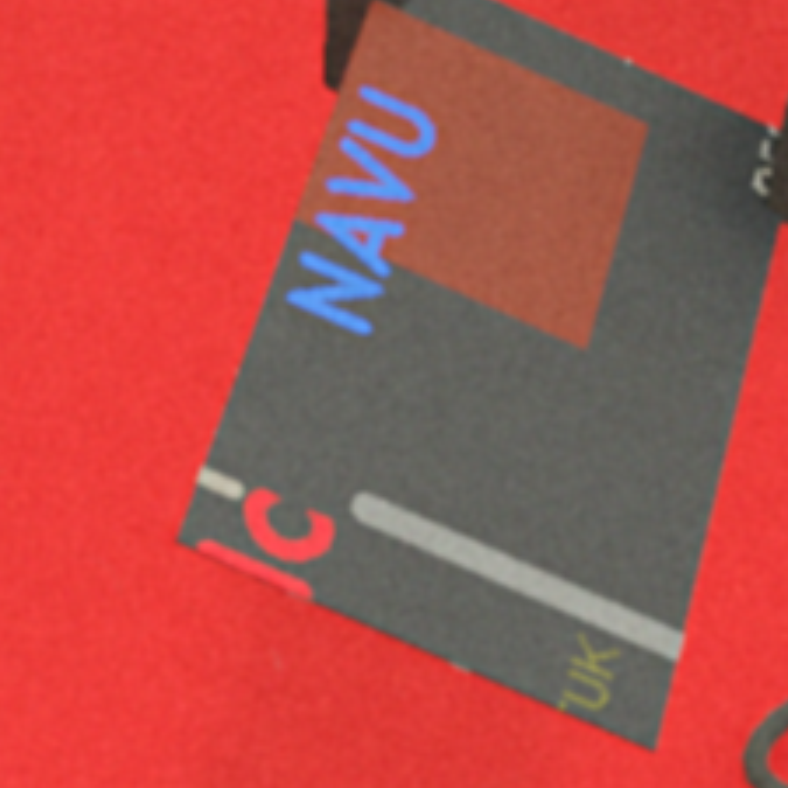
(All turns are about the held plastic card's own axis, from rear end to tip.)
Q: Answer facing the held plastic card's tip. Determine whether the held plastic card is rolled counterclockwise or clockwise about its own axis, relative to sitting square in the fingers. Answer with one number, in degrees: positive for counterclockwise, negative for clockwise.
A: -18.9
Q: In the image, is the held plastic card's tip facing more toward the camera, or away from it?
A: toward
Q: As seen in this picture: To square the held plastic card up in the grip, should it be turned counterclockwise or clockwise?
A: counterclockwise
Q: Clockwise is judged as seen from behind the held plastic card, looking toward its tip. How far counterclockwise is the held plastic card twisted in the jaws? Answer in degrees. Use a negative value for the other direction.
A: 18.9
